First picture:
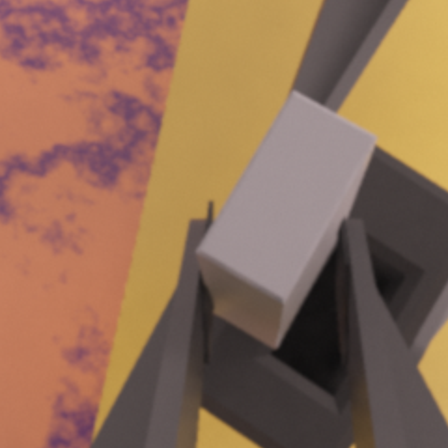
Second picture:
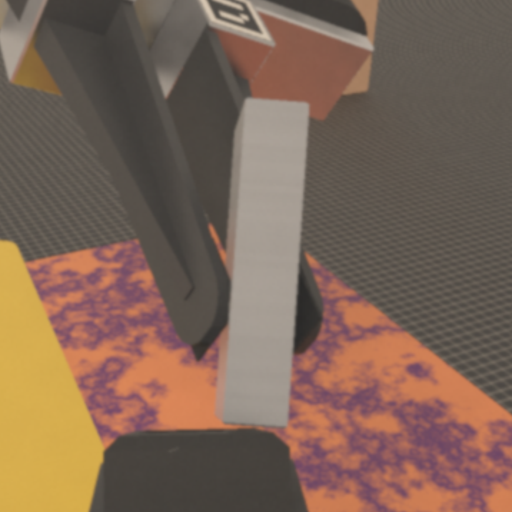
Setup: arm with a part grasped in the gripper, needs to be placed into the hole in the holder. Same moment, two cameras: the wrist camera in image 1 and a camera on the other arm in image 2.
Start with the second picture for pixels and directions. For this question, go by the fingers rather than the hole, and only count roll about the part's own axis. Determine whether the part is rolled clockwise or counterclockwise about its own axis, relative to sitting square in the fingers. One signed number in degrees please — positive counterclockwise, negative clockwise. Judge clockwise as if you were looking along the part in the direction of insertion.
-30

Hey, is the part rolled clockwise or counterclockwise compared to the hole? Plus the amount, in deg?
counterclockwise, 3°

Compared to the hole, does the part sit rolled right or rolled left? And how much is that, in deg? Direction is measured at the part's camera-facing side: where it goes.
right, 3°

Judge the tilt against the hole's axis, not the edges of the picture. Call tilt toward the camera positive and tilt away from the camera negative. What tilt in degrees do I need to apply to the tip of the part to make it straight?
+3°

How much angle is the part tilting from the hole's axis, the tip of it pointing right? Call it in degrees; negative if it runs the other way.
-6

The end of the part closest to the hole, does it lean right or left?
It leans left.

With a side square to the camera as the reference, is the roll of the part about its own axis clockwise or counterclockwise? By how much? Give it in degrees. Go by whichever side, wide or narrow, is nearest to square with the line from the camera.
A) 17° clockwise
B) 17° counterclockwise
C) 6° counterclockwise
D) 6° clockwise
C
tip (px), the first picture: (278, 270)
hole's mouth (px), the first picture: (340, 314)
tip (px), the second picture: (248, 422)
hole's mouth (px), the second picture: (184, 431)
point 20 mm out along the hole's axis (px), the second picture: (181, 304)
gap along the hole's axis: 1.1 mm
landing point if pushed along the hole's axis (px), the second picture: (248, 429)
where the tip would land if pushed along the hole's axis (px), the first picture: (278, 270)

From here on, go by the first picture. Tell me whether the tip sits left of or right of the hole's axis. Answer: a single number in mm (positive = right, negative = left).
-8.3

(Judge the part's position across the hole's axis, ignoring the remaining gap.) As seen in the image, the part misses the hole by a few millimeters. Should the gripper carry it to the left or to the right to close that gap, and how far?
To the right, 8.3 mm

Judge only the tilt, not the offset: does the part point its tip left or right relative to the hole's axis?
right

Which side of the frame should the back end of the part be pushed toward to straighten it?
Right
